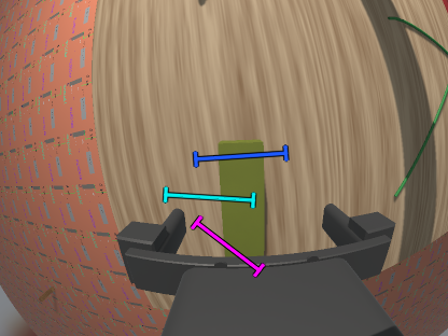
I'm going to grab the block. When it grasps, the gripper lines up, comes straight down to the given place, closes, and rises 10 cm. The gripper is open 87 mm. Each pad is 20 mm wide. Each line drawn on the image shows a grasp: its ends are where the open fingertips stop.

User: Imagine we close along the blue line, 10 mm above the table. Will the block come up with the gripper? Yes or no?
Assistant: Yes
